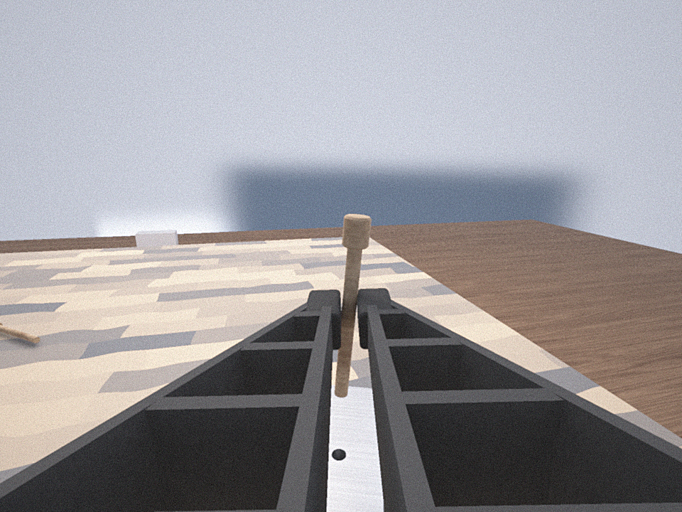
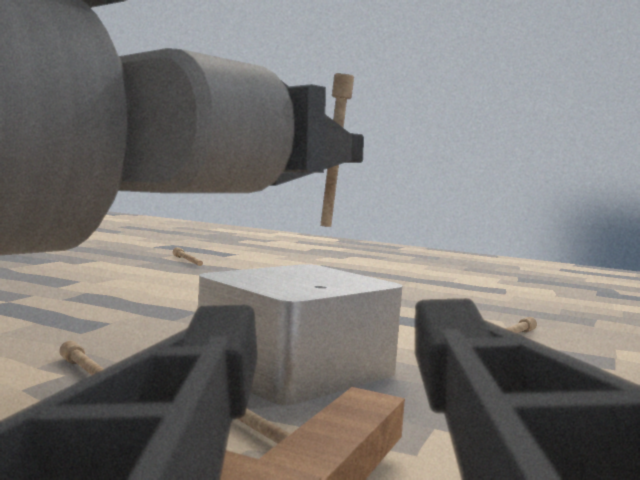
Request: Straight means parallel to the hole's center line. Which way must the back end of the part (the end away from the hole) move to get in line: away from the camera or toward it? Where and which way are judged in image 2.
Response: Away from the camera

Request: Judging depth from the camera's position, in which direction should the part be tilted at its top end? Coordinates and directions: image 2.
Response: Away from the camera's position

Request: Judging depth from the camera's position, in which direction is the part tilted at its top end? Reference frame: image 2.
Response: Toward the camera's position

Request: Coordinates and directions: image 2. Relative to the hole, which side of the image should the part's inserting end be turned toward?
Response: Right

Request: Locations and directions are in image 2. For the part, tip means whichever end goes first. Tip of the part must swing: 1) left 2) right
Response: 2

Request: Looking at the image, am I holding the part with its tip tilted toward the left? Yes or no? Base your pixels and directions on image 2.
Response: Yes
